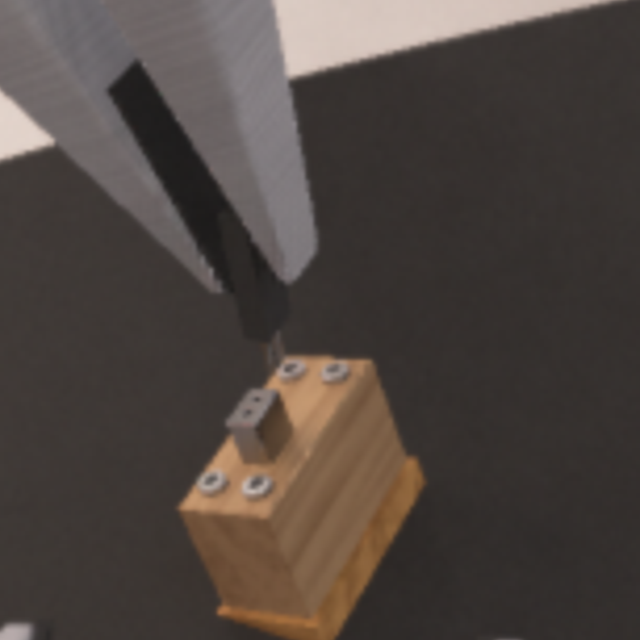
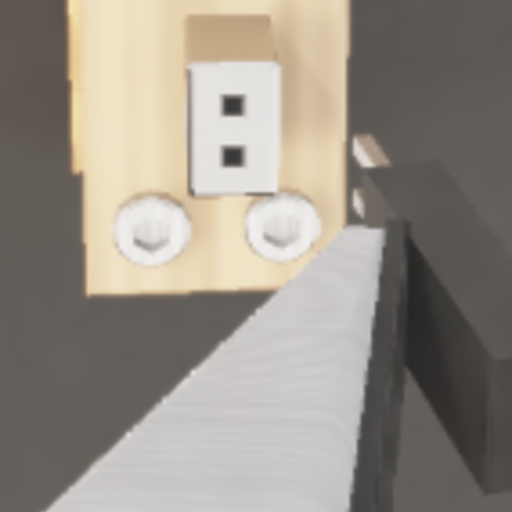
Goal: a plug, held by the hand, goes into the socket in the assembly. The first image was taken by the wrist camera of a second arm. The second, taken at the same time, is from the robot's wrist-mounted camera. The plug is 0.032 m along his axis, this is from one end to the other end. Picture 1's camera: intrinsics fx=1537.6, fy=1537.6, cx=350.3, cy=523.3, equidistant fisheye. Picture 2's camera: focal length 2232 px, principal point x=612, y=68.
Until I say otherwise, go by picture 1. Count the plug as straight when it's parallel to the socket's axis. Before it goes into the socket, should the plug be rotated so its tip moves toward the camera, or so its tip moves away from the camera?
It should be rotated so its tip moves toward the camera.
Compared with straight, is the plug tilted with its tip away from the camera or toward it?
It's tilted with its tip away from the camera.
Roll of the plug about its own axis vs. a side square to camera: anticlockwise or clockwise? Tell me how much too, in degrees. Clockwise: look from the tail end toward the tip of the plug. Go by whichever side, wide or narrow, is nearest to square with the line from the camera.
Can't tell exactly from this view: somewhere between 70 deg clockwise and 5 deg clockwise. A closer look or another angle would help.
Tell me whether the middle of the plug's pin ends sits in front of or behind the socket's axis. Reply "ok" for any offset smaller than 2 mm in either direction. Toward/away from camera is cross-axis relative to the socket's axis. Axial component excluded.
In front
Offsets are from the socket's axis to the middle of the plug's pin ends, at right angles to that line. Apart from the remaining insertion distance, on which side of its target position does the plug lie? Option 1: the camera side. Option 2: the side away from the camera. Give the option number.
1
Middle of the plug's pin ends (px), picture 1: x=276, y=367
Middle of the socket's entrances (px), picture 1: x=251, y=405
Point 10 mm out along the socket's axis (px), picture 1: x=232, y=357
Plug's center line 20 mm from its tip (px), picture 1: x=255, y=265
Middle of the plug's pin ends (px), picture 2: x=361, y=170
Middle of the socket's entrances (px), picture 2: x=233, y=132
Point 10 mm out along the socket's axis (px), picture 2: x=241, y=199
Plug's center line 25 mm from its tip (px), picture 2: x=490, y=359
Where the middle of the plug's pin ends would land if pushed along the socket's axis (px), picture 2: x=349, y=120
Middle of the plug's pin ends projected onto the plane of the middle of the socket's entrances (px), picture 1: x=291, y=404
